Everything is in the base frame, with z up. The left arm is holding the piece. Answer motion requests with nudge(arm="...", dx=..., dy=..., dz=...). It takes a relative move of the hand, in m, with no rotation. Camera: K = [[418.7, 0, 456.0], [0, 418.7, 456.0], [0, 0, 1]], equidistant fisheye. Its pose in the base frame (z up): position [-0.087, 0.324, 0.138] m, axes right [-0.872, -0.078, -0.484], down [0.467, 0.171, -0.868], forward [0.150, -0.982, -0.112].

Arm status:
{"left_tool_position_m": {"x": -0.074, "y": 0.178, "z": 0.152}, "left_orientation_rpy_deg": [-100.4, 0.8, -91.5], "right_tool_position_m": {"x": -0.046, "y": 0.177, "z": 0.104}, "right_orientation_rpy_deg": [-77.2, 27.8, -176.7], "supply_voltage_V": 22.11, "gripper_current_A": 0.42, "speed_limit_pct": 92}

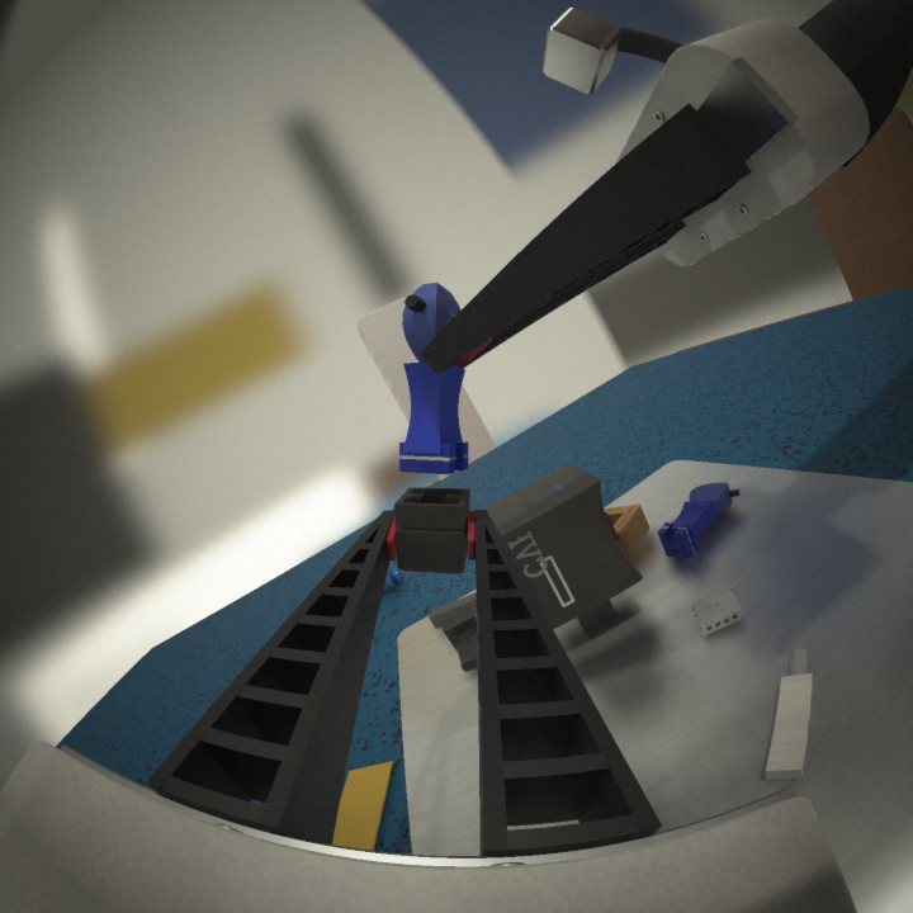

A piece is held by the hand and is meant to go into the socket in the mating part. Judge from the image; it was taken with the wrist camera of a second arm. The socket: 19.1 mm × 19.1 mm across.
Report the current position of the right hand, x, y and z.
{"x": -0.046, "y": 0.177, "z": 0.104}
